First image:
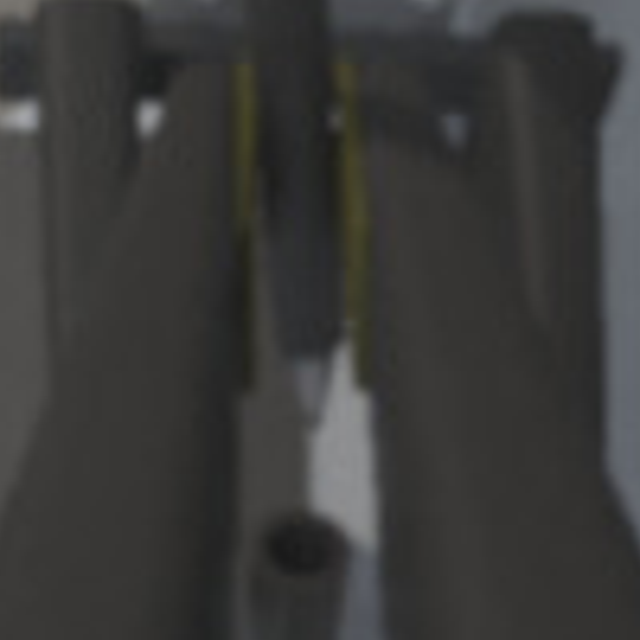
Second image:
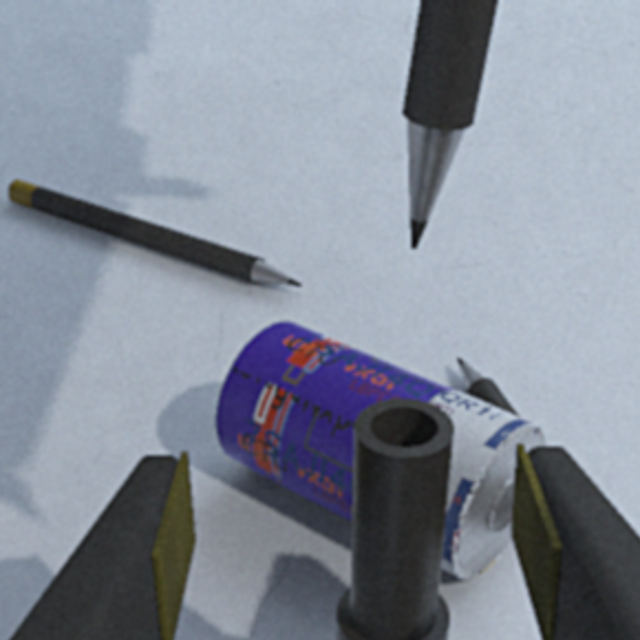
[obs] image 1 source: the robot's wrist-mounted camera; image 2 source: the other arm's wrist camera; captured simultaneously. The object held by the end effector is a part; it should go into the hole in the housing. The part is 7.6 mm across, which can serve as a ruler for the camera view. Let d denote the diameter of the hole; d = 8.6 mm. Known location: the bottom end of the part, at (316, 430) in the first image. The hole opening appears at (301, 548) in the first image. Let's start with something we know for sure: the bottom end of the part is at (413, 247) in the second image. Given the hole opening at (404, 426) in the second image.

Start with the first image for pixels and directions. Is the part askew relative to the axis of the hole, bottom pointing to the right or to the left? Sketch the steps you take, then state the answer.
Bottom at (316, 430)
50 mm back along its center line: (290, 60)
If it were straight, that would be at (354, 48)
The difference has a component of 62.5 px to the left
At about 11.3 px/mm, that's 62.5 / 11.3 = 5.5 mm
Its tail end leans asin(5.5 / 50) = 6° that way, so its bottom points to the right
Final answer: right
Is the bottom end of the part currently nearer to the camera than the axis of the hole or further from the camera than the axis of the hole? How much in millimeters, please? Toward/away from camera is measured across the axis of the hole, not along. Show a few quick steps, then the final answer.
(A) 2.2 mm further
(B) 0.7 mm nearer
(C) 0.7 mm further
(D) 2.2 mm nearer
The first image: bottom at (316, 430), hole at (301, 548)
The second image: bottom at (413, 247), hole at (404, 426)
Let g be the gap along the axis, d the offset away from the first image's camera, and s the offset to the right in the first image
s ≈ 0.2 mm
In the first image it looks 12.8 mm out along the axis: 0.63 g + 0.78 d = 12.8
In the second image it looks 20.0 mm out along the axis: 0.81 g - 0.59 d + 0.03 s = 20.0
Solving: g = 23.1 mm, d = -2.2 mm
Final answer: D
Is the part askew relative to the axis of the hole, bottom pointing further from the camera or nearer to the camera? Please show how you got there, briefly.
If it were straight, the part would be seen about 43° from end-on
It's seen about 40° from end-on
Its tail end leans 43 - 40 = 3° nearer to the camera, so its bottom points further from the camera
Final answer: further
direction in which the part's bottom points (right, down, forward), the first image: [0.09, 0.74, 0.67]
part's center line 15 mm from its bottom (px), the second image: (438, 114)
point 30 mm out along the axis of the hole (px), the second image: (418, 198)
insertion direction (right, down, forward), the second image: [0.02, 0.75, 0.66]
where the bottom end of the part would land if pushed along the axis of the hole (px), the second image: (404, 416)
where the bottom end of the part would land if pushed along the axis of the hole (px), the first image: (301, 563)
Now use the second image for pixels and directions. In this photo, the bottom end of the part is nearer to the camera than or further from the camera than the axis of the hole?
further
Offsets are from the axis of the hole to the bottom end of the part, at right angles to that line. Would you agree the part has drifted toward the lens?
No
